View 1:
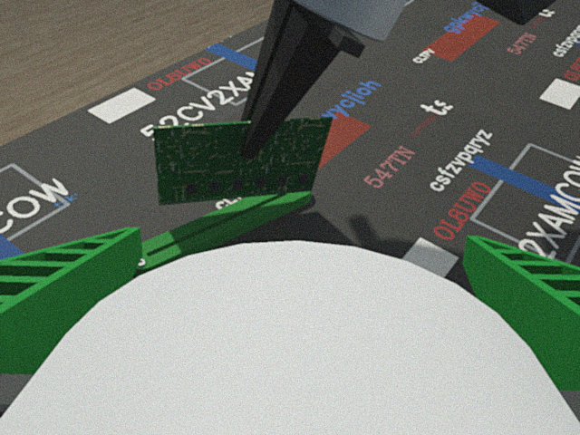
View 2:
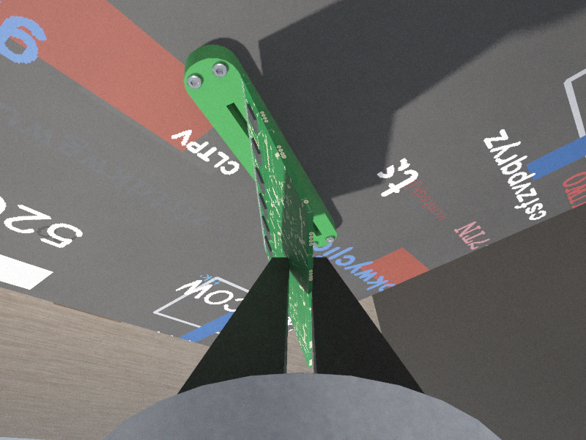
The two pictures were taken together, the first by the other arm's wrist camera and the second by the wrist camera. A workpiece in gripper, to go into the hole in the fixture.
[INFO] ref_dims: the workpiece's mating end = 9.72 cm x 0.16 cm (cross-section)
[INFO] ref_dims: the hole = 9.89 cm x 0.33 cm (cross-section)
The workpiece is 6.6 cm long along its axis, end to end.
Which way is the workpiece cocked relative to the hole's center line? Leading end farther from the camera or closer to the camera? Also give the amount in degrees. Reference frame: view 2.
3° farther
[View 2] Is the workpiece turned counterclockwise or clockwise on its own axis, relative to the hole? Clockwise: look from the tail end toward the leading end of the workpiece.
clockwise
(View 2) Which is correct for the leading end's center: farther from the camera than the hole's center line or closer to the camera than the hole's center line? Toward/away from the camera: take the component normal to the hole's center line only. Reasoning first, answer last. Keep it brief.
View 2: leading end at (256, 178), hole at (283, 182)
View 1: leading end at (237, 197), hole at (221, 222)
Let g be the gap along the axis, d the offset away from view 2's camera, and s the offset to the right in view 2
s ≈ -11.5 mm
In view 2 it looks -3.3 mm out along the axis: 0.74 g + 0.67 d + 0.03 s = -3.3
In view 1 it looks 11.6 mm across the axis (right is positive): -0.99 d + 0.13 s = 11.6
Solving: g = 8.0 mm, d = -13.2 mm
Final answer: closer
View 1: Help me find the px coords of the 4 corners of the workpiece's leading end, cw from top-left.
(163, 203), (307, 189), (307, 191), (163, 205)
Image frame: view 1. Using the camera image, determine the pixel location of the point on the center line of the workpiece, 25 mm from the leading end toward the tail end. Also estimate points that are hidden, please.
(241, 171)
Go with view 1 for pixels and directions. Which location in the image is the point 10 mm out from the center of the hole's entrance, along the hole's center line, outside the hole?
(220, 210)
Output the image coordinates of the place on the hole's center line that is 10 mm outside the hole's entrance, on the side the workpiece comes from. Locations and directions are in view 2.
(285, 199)
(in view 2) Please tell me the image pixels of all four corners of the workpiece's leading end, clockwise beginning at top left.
(241, 80), (245, 79), (267, 244), (264, 244)
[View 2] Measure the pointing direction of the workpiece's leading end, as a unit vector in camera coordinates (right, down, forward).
[-0.32, -0.72, 0.62]
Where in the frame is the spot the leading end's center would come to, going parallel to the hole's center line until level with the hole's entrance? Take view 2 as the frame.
(255, 165)
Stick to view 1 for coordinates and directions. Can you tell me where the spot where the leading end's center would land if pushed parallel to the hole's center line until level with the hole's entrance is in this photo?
(238, 206)
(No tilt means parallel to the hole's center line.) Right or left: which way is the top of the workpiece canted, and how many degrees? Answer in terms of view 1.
Right, 5 degrees
